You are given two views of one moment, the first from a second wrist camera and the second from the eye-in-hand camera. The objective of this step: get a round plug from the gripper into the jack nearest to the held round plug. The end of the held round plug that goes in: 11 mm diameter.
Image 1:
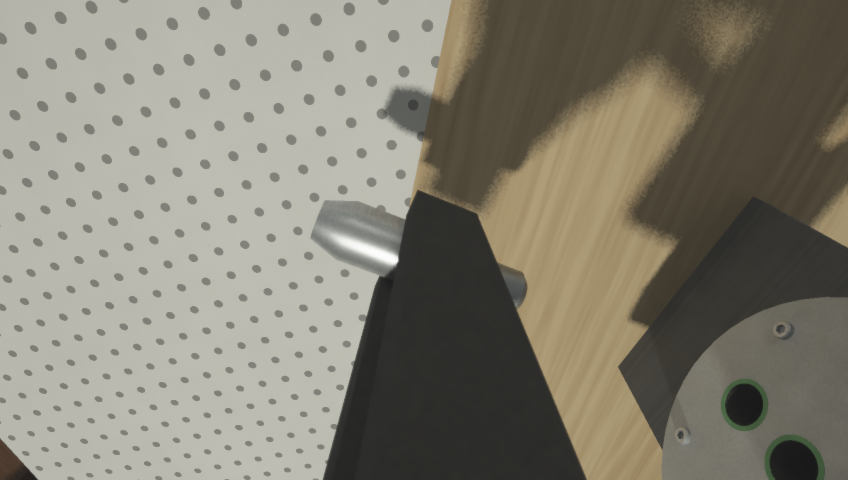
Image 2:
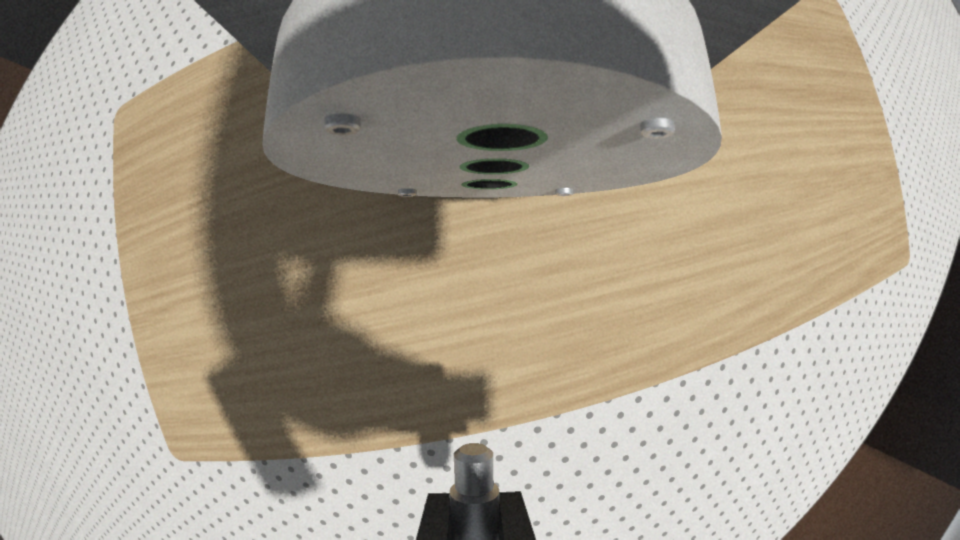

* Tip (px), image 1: (519, 294)
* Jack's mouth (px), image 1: (743, 404)
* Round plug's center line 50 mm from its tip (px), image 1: (321, 220)
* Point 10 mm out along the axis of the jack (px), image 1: (712, 392)
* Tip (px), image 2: (473, 448)
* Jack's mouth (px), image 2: (489, 184)
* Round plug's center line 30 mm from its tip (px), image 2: (475, 531)
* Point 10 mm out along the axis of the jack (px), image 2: (489, 224)
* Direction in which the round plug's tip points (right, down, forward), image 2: [-0.02, -1.00, -0.01]
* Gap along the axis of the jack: 70 mm
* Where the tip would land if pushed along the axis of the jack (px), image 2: (471, 186)
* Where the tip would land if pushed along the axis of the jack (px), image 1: (749, 386)
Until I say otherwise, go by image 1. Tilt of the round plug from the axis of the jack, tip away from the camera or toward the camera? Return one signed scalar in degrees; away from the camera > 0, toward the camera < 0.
0
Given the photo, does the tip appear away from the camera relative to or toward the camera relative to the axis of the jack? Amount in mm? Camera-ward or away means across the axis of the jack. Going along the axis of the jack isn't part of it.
0 mm
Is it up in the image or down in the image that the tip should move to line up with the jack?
Down
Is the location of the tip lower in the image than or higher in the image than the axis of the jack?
Higher
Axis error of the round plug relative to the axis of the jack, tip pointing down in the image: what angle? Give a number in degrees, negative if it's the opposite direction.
-1
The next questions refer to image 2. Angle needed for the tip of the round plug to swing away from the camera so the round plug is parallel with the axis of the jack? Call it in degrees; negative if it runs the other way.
-1
